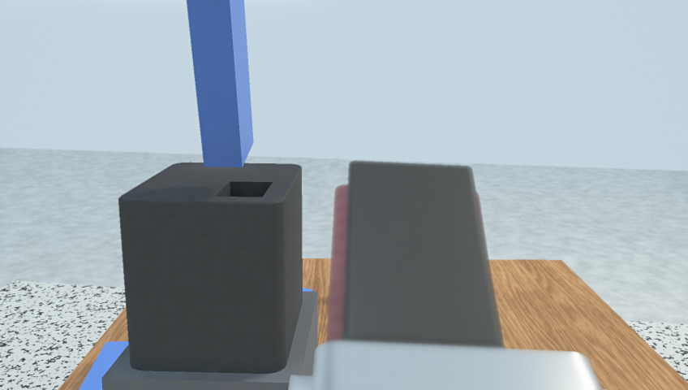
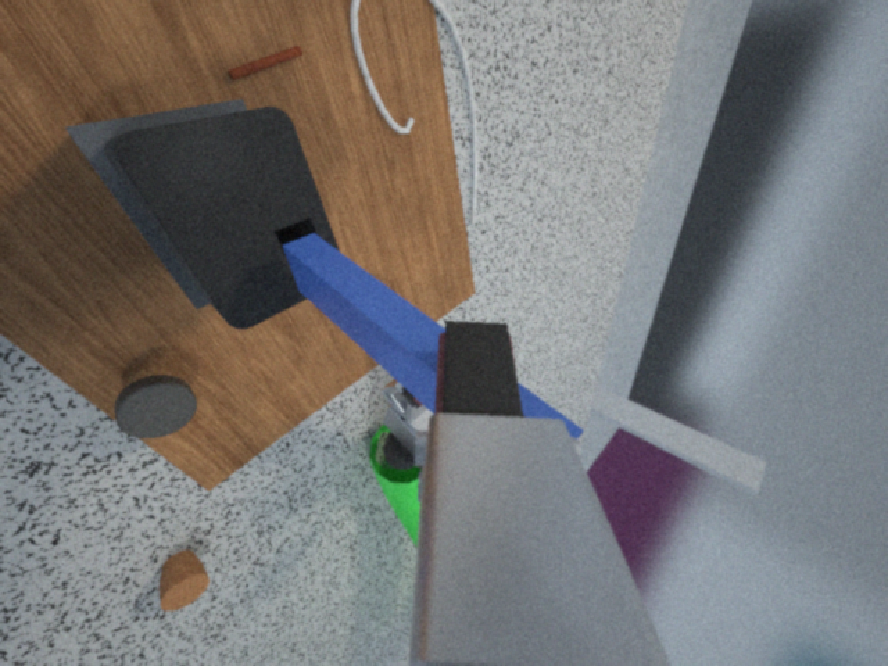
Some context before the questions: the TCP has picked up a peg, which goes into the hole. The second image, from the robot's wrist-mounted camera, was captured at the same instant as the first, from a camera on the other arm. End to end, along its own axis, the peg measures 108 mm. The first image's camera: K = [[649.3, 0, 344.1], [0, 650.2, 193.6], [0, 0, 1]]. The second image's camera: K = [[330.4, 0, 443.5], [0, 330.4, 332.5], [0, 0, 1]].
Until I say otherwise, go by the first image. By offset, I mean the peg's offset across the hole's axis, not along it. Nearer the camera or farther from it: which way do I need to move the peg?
Nearer the camera.
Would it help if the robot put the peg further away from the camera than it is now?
No
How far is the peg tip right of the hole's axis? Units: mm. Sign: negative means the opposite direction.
-4.8
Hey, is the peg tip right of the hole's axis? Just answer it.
no
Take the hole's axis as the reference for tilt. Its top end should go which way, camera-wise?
Away from the camera.
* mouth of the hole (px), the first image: (245, 188)
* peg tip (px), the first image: (229, 154)
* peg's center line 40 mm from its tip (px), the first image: (219, 31)
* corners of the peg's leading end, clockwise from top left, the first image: (218, 141), (253, 142), (242, 167), (203, 166)
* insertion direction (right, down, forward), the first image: [-0.01, 0.97, 0.22]
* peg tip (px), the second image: (306, 263)
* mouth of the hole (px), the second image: (304, 252)
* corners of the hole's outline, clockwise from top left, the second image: (274, 231), (310, 217), (331, 270), (299, 285)
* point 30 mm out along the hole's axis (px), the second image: (341, 268)
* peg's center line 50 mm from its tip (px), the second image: (391, 333)
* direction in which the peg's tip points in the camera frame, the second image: [-0.71, -0.53, 0.46]
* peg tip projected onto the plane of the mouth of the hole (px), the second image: (293, 256)
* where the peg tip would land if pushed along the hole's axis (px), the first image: (230, 188)
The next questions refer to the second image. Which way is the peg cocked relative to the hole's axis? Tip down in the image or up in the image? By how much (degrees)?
up, 9°
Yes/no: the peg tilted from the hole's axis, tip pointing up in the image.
yes
